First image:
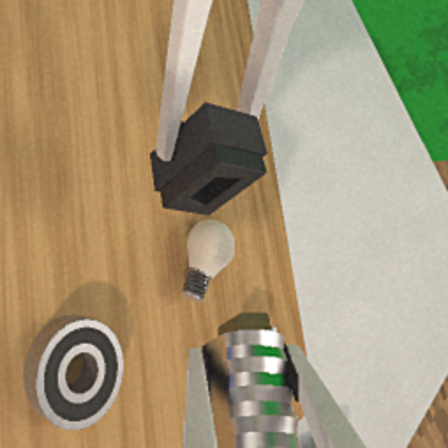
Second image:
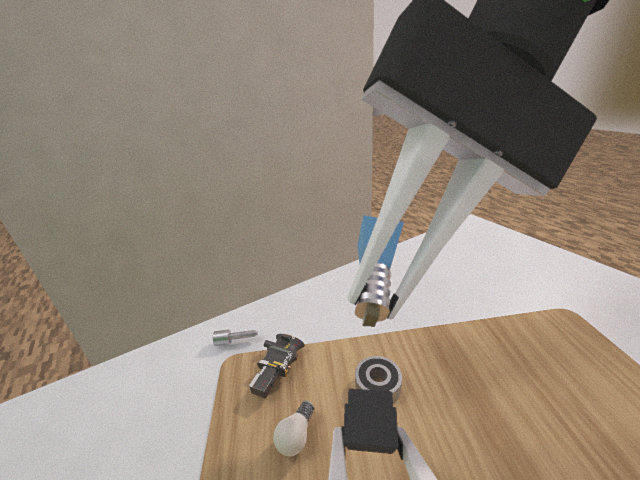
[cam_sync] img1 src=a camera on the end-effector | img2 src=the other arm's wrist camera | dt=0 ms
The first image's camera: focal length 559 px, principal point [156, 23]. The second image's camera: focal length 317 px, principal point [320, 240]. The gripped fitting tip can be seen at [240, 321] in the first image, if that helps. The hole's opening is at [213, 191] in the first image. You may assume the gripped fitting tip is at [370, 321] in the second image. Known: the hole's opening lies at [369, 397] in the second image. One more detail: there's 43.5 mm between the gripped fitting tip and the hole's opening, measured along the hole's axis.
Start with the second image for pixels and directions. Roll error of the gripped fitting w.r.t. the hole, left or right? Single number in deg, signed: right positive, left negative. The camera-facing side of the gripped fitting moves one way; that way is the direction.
9
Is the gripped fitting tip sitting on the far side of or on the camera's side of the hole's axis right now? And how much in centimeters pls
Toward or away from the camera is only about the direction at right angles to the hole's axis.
0.0 cm
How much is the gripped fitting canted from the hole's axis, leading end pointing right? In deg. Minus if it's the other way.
-6
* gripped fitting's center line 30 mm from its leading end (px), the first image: [254, 440]
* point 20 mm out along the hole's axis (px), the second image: [369, 359]
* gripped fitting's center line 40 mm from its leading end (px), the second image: [375, 268]
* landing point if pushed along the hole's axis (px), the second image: [371, 397]
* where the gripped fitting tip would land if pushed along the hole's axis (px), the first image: [213, 190]
